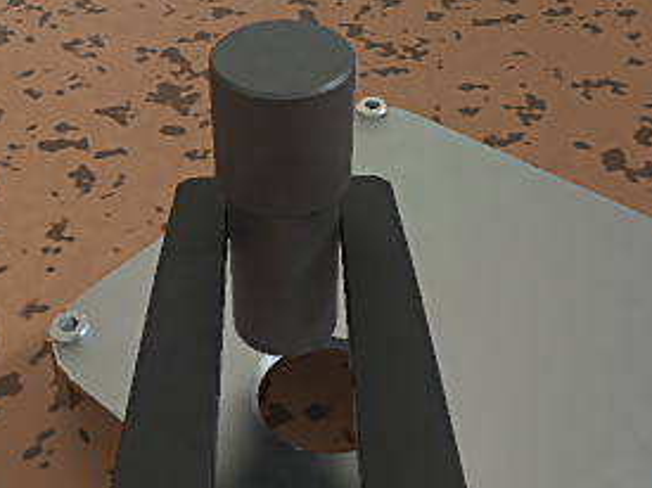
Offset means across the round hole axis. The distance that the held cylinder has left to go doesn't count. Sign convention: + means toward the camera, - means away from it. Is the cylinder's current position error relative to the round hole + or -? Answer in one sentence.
The error is -.
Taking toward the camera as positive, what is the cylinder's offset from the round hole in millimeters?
-4.4 mm
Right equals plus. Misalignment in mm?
-5.5 mm
